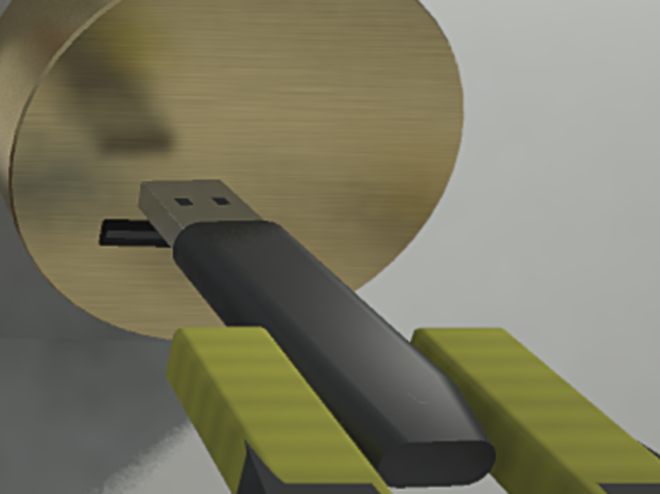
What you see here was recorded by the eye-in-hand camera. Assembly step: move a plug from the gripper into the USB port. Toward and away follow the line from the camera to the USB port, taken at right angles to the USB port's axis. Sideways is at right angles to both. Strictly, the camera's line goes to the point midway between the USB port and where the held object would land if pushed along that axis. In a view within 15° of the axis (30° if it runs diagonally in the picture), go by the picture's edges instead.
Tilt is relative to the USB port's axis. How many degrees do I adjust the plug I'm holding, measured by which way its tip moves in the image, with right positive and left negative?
3°
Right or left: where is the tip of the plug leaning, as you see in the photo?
left
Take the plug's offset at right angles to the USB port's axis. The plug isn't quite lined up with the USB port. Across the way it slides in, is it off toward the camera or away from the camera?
toward
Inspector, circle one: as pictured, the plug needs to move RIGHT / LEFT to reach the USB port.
Left
